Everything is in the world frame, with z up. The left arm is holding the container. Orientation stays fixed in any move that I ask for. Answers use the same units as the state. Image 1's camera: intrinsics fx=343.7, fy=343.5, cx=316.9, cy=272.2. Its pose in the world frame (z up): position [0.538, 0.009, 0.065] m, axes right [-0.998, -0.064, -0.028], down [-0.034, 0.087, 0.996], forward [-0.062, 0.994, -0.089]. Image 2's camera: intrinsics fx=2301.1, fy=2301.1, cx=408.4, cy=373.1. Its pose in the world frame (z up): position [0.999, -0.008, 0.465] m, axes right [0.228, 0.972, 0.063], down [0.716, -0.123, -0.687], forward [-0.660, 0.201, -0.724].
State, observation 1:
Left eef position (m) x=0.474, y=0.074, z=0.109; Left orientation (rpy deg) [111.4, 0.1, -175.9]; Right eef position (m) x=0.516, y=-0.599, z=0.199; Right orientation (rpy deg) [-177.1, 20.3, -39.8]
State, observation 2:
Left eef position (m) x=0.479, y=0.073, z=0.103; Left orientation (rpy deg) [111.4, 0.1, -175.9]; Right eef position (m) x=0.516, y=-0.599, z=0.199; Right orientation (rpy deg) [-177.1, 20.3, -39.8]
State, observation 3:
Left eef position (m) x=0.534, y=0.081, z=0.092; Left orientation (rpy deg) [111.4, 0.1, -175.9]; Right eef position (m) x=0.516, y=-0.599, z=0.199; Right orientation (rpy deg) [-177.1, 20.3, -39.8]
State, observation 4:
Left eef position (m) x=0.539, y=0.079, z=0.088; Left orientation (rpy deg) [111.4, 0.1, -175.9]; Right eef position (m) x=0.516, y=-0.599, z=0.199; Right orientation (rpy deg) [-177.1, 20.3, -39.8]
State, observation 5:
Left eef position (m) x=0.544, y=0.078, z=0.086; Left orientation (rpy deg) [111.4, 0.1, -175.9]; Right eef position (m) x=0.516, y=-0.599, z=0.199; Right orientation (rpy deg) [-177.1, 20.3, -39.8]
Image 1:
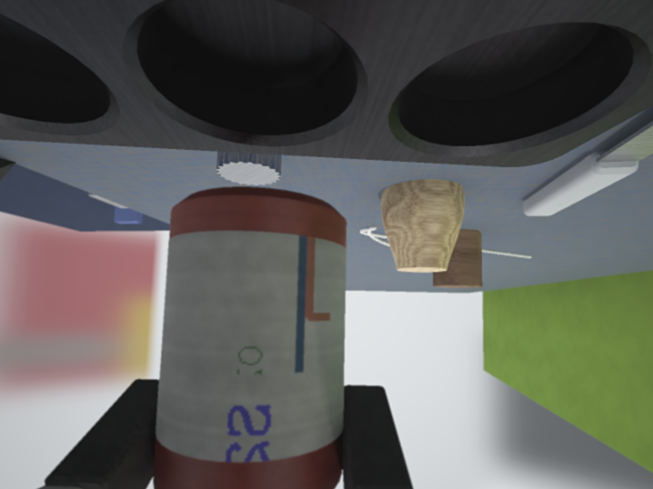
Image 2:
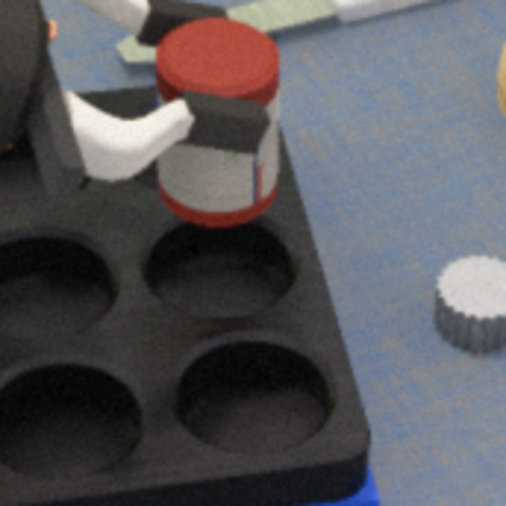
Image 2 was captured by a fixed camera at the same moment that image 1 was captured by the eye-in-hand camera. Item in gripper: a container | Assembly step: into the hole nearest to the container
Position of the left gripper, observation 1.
x=0.474, y=0.074, z=0.109
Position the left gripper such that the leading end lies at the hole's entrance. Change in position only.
x=0.003, y=0.000, z=-0.023
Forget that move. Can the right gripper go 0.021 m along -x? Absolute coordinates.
x=0.495, y=-0.599, z=0.199
